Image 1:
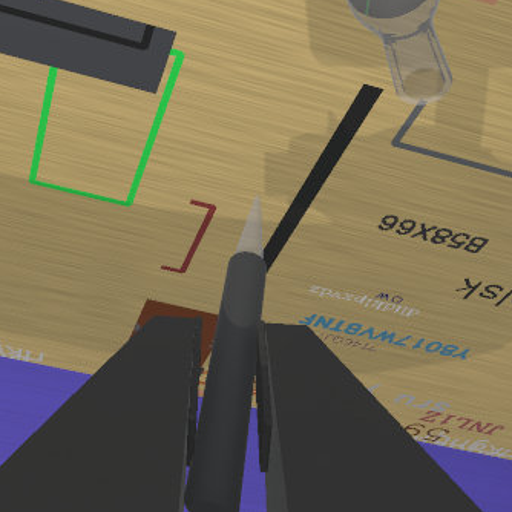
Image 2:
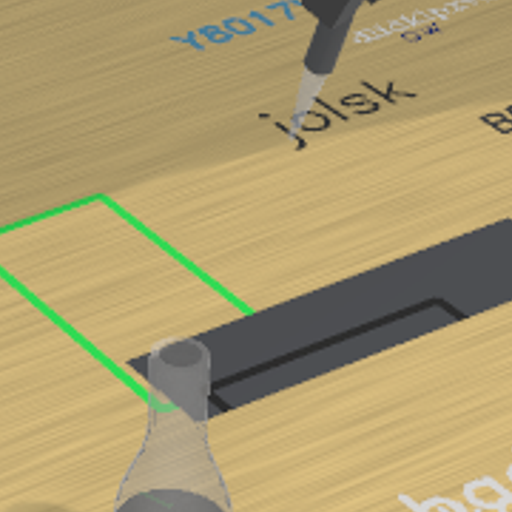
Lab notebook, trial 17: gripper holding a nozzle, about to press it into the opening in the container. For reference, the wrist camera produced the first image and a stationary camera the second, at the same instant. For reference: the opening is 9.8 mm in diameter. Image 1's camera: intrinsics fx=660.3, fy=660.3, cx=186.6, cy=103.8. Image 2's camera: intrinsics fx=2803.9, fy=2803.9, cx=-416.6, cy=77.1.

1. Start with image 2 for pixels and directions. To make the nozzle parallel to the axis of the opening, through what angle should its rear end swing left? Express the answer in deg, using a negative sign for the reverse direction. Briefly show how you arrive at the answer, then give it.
Tip at (290, 139)
20 mm back along its center line: (317, 67)
If it were straight, that would be at (295, 62)
The difference has a component of 22.6 px right
At about 4.66 px/mm, that's 22.6 / 4.66 = 4.8 mm
Its rear end leans asin(4.8 / 20) = 14° that way, so its tip points left
=> +14

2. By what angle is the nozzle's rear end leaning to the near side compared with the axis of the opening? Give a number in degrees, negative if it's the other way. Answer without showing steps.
+2

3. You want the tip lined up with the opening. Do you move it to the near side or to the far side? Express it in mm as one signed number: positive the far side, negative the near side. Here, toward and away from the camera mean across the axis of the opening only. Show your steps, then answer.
Image 2: tip at (290, 139), opening at (180, 354)
Image 1: tip at (257, 197), opening at (423, 84)
Let g be the gap along the axis, d the offset away from image 2's camera, and s the offset to the right in image 2
s ≈ 21.4 mm
In image 2 it looks 49.7 mm out along the axis: 0.81 g + 0.59 d - 0.01 s = 49.7
In image 1 it looks -36.7 mm across the axis (right is positive): -0.99 d - 0.16 s = -36.7
Solving: g = 37.1 mm, d = 33.6 mm
=> -33.6

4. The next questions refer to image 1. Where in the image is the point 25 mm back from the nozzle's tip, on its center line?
(244, 284)

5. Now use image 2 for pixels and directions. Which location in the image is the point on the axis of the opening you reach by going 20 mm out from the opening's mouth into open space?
(183, 280)

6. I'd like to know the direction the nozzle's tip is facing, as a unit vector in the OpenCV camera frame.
[-0.16, 0.81, 0.57]

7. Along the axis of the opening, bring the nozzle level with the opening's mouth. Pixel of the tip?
(281, 275)

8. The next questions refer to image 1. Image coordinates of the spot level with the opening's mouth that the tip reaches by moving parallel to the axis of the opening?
(256, 82)

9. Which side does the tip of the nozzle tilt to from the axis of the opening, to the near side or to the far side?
far side
